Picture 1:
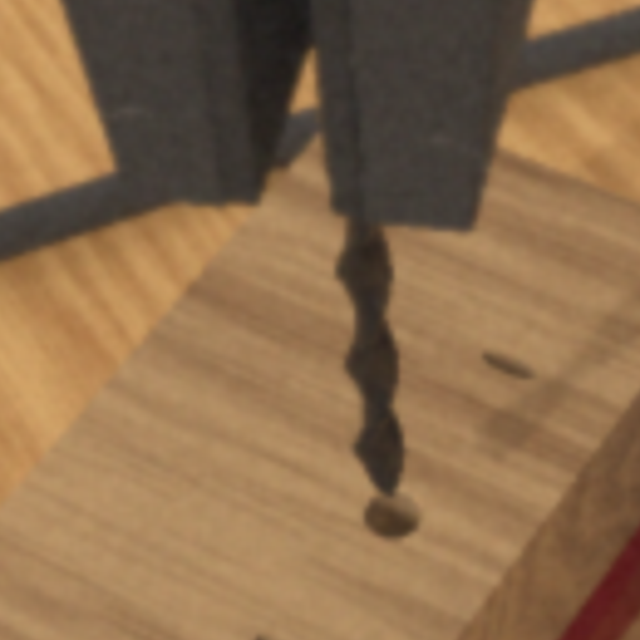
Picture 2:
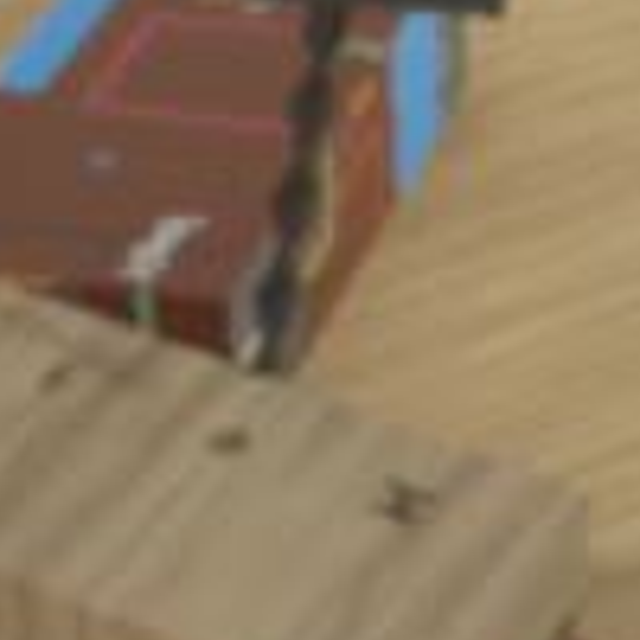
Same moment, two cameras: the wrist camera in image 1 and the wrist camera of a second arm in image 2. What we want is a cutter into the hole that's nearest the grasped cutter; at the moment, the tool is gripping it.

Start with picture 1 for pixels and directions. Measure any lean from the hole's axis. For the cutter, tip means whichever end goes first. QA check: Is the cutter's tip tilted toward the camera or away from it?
The tip is tilted 4° away from the camera.
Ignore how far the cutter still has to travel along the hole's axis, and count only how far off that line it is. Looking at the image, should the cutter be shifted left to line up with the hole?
No
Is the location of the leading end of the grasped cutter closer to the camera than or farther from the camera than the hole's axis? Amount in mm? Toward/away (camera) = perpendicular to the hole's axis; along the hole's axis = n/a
2.3 mm closer
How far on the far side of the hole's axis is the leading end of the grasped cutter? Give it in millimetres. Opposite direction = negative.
-2.3
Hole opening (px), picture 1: [393, 514]
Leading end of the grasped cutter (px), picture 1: [380, 477]
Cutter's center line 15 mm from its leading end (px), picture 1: [367, 323]
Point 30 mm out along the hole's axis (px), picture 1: [365, 169]
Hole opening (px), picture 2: [224, 437]
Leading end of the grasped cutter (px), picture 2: [262, 369]
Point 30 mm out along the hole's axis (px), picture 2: [254, 99]
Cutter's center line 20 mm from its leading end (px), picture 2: [304, 143]
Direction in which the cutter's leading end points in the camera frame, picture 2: [-0.12, 0.89, 0.44]
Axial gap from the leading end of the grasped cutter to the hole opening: 6.6 mm
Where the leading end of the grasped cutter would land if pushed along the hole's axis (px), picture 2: [256, 441]
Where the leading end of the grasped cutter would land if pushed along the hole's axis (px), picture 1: [386, 542]
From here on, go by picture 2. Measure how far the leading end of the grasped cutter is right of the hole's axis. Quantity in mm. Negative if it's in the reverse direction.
2.4
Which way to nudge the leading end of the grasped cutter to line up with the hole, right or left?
Left
